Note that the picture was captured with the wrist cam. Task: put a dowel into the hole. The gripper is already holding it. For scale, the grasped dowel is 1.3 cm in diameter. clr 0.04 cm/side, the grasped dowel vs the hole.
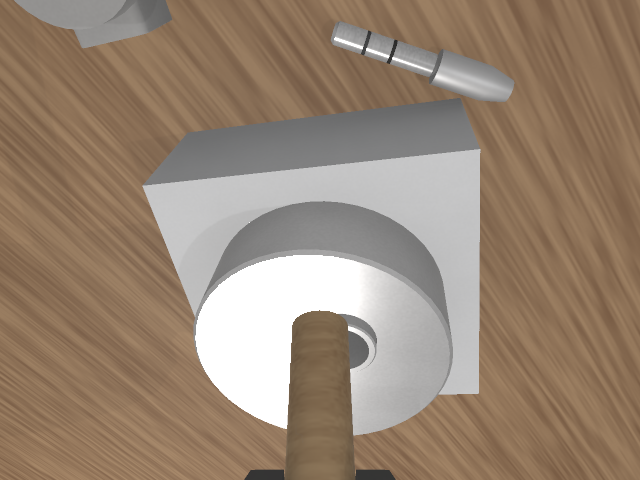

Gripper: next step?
Swing the dowel's tail end 6.8 degrees left and 10.1 degrees closer to the camera, pivoting on its tip. Shift the dowel 6 mm right and 9 mm farther from the camera. Then slide it straight in.
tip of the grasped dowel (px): [319, 327]
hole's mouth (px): [340, 350]
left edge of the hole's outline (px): [312, 346]
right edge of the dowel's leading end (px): [347, 328]
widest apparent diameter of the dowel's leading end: 56 px
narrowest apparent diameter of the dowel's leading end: 33 px
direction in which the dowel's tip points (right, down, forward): [0.00, -0.70, 0.71]
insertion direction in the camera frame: [0.11, -0.56, 0.82]
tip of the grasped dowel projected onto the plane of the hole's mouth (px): [320, 321]
